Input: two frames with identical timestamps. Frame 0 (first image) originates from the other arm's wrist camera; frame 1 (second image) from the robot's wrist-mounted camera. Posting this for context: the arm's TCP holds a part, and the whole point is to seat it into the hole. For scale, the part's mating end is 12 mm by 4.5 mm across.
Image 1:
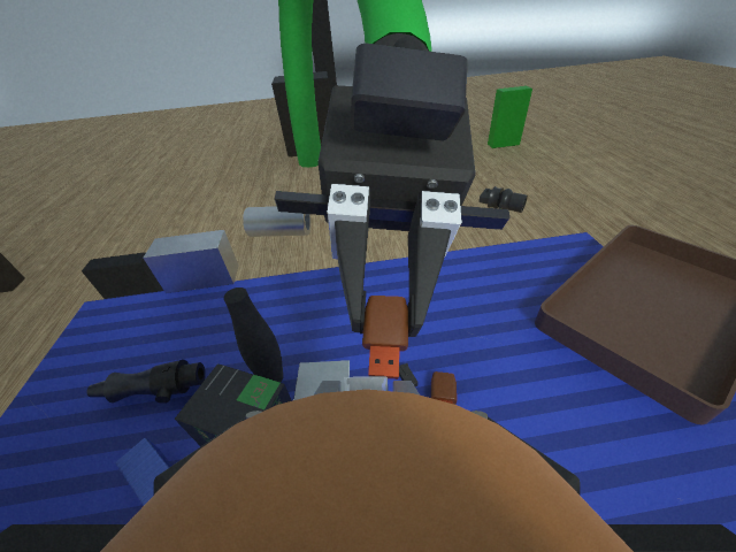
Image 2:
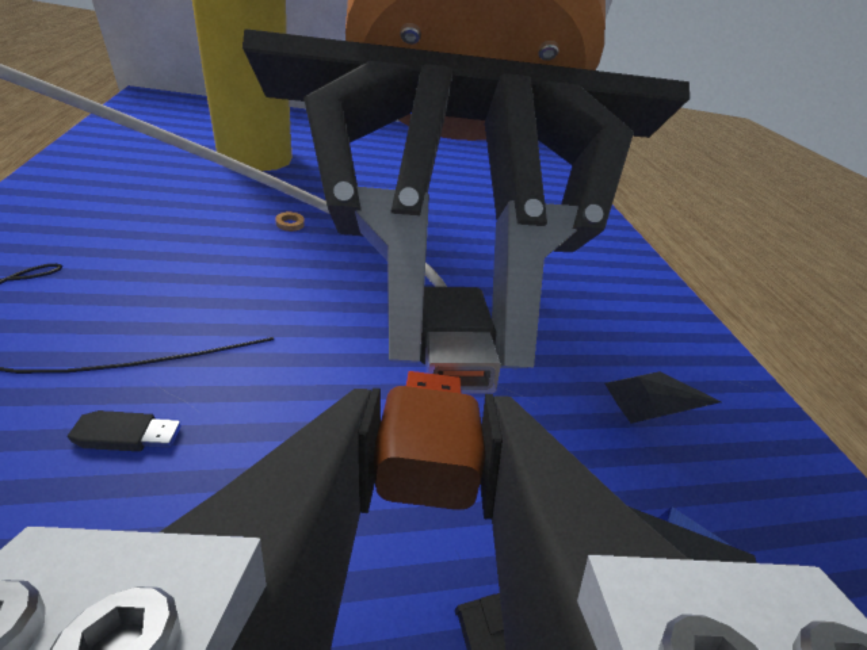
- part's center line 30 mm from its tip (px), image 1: [386, 307]
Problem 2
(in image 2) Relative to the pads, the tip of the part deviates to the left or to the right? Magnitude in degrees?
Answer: 0°
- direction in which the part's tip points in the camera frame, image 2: [0.02, -0.36, 0.93]
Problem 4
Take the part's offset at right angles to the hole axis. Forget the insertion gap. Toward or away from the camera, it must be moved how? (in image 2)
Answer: Away from the camera
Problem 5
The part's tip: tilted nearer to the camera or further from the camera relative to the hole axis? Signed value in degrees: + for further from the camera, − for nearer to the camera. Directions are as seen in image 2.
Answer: 12
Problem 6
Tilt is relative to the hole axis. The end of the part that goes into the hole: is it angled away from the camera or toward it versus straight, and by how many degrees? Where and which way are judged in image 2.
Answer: Away from the camera, 12°
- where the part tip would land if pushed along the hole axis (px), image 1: [383, 380]
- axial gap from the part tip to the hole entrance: 1.4 mm
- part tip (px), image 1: [383, 377]
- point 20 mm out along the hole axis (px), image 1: [363, 335]
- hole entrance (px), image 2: [463, 378]
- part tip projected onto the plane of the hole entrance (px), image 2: [432, 378]
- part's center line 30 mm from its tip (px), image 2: [428, 469]
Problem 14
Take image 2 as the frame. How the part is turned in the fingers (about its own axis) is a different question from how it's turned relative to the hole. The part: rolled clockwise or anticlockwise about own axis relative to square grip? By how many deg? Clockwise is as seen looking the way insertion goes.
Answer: clockwise, 5°
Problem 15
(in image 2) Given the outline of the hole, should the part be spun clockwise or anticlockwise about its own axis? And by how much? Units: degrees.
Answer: anticlockwise, 5°
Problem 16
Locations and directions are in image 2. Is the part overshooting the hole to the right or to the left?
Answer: left
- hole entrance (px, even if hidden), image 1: [365, 381]
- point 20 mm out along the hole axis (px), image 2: [476, 443]
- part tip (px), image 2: [433, 382]
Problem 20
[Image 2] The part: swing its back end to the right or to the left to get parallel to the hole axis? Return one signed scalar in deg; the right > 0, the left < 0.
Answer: 3
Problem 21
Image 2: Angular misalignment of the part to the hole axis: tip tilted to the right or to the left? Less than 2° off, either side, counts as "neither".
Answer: right
